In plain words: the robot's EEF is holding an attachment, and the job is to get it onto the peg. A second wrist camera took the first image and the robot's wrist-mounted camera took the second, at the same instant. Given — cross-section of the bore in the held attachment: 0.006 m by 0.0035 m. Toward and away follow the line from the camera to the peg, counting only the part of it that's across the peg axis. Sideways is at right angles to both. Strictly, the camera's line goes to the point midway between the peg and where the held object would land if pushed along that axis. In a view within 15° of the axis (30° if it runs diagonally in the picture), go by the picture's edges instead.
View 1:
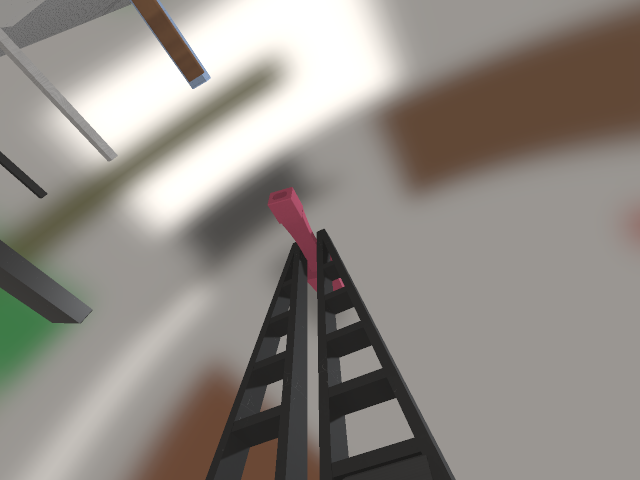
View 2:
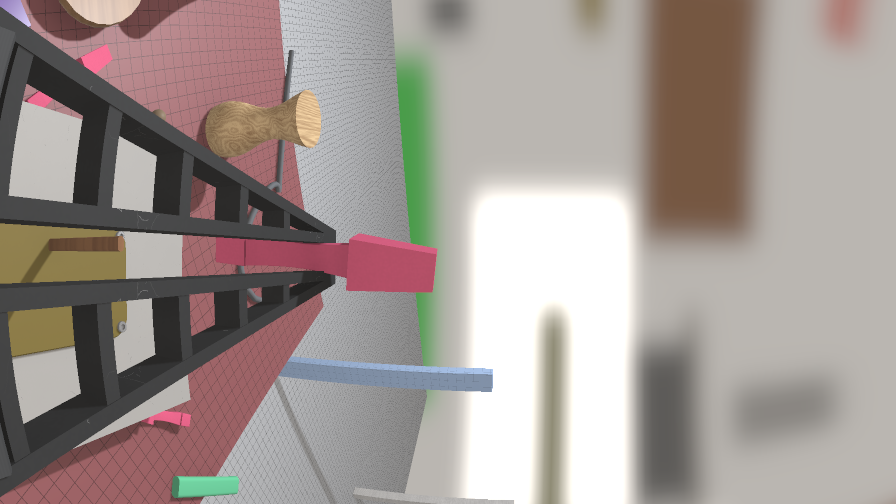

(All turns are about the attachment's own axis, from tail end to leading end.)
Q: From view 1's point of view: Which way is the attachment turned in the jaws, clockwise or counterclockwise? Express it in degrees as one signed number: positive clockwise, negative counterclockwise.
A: 10.5
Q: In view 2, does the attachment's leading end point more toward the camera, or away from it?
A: away
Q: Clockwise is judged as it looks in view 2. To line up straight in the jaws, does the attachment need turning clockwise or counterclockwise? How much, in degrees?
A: 10.5° clockwise
